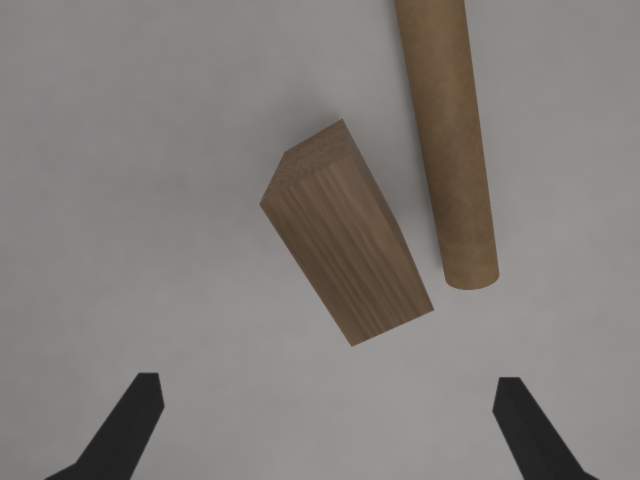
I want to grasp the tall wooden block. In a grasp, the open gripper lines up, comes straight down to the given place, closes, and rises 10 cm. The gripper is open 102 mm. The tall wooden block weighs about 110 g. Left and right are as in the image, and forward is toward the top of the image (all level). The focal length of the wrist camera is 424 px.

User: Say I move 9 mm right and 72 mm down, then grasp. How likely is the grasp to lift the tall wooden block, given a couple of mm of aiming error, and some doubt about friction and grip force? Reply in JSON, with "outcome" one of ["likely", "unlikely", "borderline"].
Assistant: {"outcome": "unlikely"}

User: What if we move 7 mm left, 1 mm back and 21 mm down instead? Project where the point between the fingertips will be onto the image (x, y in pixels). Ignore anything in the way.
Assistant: (308, 350)

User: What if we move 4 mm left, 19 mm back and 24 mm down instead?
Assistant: (316, 386)

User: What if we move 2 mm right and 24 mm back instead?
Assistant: (332, 450)

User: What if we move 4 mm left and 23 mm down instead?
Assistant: (316, 345)

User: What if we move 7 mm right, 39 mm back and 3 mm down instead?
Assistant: (348, 473)

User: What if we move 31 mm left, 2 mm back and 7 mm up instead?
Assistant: (222, 414)

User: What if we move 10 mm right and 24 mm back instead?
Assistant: (357, 450)
